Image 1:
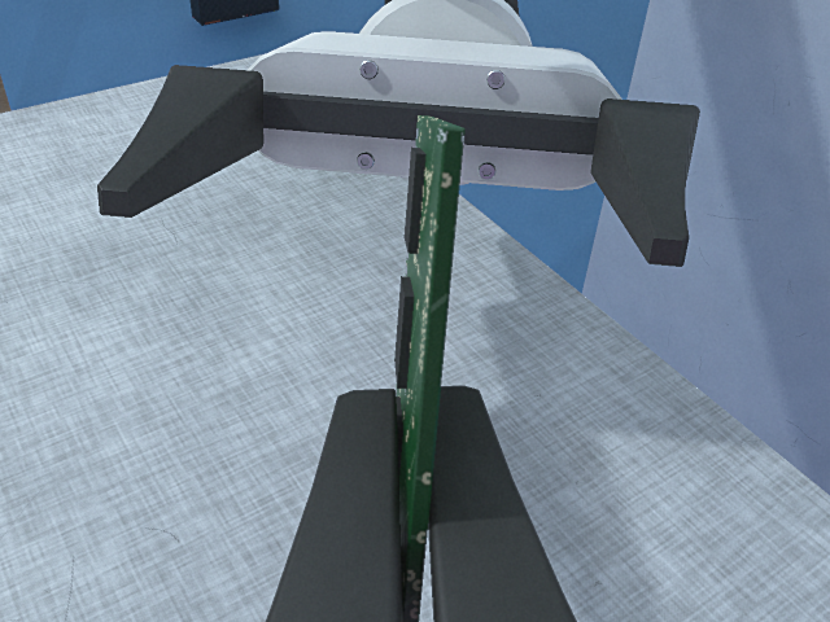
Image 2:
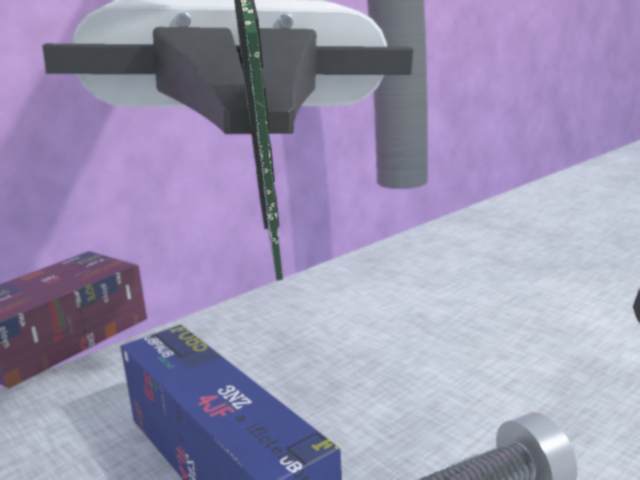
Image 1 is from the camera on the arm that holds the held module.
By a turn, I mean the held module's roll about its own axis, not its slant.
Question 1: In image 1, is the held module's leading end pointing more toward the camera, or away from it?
away
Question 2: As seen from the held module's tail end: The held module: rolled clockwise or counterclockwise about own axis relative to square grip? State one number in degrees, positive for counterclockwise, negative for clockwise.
-7
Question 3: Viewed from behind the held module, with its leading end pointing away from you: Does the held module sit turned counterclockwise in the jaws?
no
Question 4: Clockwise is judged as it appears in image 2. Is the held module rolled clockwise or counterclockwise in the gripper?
counterclockwise
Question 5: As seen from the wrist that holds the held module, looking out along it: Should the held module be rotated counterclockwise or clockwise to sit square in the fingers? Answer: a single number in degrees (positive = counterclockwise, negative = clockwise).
7
